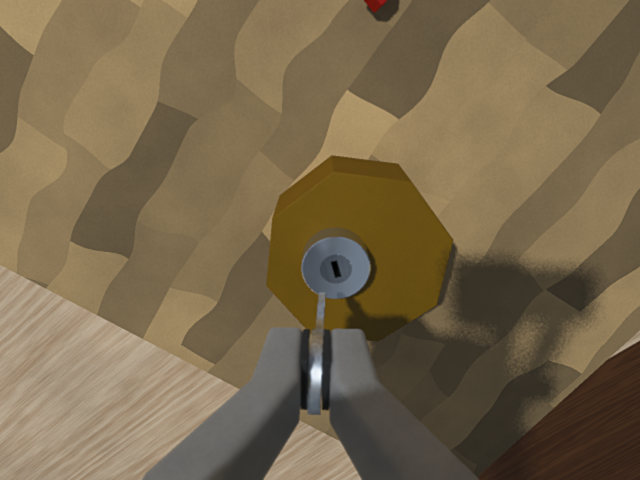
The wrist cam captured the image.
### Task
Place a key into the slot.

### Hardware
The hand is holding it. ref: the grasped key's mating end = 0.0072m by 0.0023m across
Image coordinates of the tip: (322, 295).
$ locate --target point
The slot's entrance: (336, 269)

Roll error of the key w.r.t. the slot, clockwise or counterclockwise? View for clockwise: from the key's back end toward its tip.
clockwise
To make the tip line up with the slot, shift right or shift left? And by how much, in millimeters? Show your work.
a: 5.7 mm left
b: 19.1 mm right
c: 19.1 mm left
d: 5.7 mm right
Tip at (322, 295), slot at (336, 269)
Gap along the axis ≈ 20.0 mm
Pushed straight in, it lands at (322, 271)
Its miss has a component of 13.8 px left
Scale that way ≈ 2.43 px/mm
Offset = 13.8 / 2.43 = 5.7 mm
Final answer: d
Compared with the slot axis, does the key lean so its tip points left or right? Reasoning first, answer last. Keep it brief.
Tip at (322, 295)
50 mm back along its center line: (314, 388)
If it were straight, that would be at (321, 387)
The difference has a component of 7.2 px left
At about 3.77 px/mm, that's 7.2 / 3.77 = 1.9 mm
Its back end leans asin(1.9 / 50) = 2° that way, so its tip points right
Final answer: right
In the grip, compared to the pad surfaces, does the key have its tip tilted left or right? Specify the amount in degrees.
right, 2°
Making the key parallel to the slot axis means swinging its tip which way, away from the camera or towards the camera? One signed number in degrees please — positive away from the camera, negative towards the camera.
1
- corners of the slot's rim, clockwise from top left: (330, 261), (336, 260), (341, 276), (335, 277)
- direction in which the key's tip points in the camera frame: [0.04, -0.38, 0.92]
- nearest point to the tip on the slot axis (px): (337, 292)
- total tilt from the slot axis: 2°
